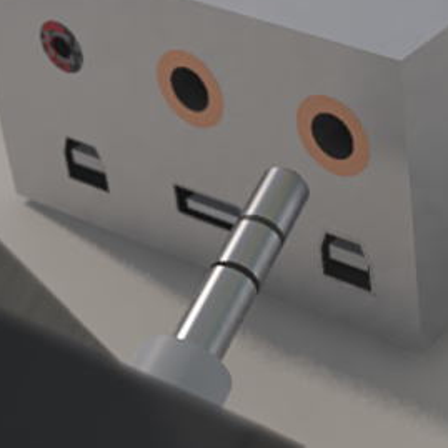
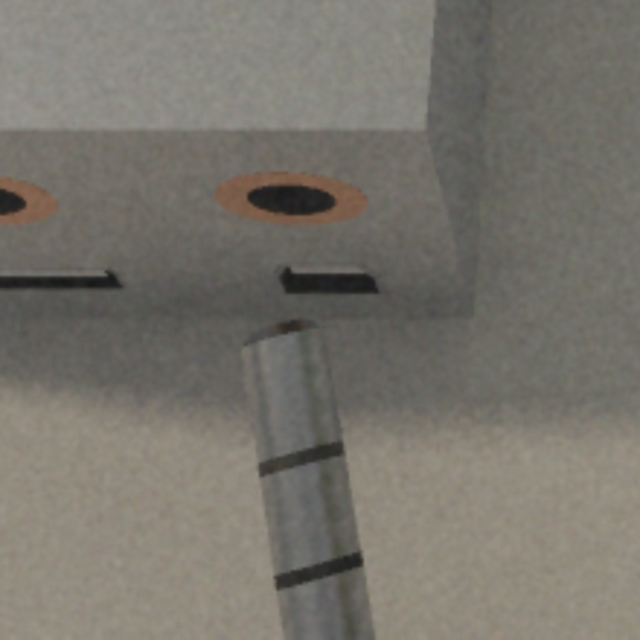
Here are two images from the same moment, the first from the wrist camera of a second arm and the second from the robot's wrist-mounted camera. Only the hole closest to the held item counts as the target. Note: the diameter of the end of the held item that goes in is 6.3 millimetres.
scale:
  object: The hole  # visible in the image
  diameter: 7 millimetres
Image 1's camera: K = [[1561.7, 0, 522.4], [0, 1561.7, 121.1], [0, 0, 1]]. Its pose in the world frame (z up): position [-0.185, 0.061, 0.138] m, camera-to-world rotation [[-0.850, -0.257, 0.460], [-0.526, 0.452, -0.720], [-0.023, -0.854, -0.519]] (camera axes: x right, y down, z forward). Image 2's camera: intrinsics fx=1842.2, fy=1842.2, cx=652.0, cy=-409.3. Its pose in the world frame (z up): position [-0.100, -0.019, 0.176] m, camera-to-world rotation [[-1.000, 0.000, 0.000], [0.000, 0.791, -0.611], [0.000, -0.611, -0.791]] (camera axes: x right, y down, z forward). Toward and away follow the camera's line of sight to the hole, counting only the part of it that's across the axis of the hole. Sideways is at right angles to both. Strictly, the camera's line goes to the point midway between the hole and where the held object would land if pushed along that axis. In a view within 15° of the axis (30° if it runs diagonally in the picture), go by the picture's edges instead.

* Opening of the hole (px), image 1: [332, 136]
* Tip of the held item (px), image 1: [288, 180]
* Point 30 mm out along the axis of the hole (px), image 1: [172, 255]
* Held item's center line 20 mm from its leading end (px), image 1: [222, 301]
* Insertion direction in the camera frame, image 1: [0.53, -0.45, 0.72]
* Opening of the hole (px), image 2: [291, 199]
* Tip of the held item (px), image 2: [280, 326]
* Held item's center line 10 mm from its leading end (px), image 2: [302, 466]
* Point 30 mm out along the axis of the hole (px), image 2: [239, 633]
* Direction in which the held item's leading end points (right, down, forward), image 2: [-0.25, -0.88, 0.41]
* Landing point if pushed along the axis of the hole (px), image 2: [294, 206]
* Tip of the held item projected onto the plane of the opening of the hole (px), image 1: [333, 146]

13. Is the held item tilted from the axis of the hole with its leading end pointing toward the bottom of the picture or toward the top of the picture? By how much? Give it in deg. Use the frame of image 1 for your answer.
Up, 19 degrees

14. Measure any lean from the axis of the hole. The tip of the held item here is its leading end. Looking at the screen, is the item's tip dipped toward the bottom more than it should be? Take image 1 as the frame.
No

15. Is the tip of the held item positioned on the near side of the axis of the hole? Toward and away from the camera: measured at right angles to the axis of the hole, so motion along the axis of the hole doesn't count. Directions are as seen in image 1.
No

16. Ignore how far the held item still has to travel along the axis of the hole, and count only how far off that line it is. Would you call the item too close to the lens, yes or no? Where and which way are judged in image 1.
No

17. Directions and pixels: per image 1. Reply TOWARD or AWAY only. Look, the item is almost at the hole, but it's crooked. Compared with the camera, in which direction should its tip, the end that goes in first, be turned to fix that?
TOWARD

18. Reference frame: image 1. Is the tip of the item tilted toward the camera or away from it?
away
